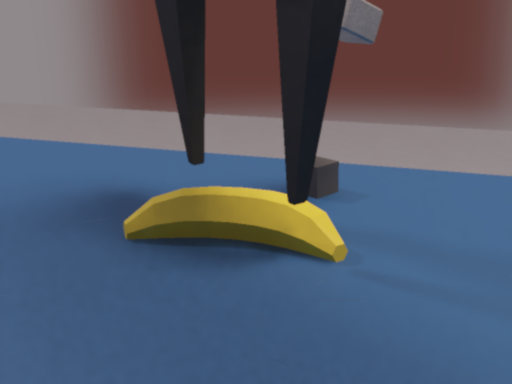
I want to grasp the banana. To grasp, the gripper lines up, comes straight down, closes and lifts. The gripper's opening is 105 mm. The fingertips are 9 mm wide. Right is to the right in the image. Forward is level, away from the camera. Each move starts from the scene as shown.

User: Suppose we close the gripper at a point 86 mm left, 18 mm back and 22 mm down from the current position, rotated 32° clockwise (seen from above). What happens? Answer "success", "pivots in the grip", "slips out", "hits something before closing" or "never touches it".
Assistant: never touches it

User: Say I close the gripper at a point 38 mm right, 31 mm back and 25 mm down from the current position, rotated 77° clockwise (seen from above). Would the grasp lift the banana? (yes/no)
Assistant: yes

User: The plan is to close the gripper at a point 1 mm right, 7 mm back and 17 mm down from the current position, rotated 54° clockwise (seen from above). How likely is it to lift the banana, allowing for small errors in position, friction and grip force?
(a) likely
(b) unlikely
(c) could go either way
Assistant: c

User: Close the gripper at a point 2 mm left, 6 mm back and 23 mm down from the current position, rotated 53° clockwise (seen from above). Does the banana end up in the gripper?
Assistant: Yes

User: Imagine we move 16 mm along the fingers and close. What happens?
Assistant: It slips out of the fingers as they lift.

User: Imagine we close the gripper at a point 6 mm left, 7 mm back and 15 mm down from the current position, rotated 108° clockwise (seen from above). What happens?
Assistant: It slips out of the fingers as they lift.

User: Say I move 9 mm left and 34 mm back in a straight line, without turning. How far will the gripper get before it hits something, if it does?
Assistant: All the way

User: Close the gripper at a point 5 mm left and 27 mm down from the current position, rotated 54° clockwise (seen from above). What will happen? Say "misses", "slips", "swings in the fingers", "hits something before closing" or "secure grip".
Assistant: secure grip

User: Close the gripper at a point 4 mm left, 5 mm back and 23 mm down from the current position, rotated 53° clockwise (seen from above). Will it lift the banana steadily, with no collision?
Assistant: Yes.
